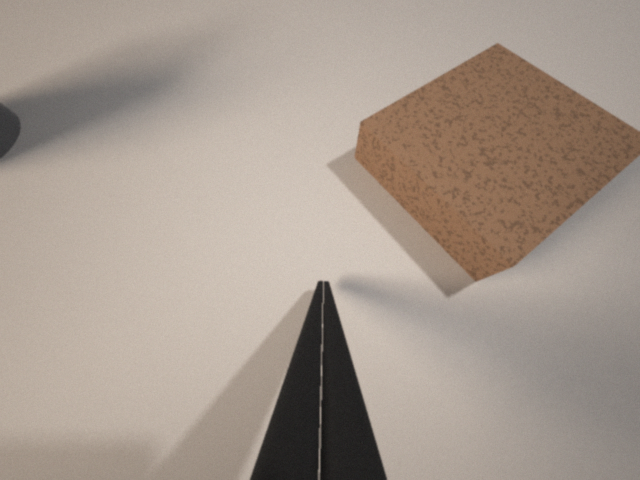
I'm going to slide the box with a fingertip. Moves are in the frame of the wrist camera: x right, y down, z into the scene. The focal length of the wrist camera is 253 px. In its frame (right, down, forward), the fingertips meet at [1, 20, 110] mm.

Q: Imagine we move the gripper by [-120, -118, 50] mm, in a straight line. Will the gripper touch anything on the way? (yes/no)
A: no
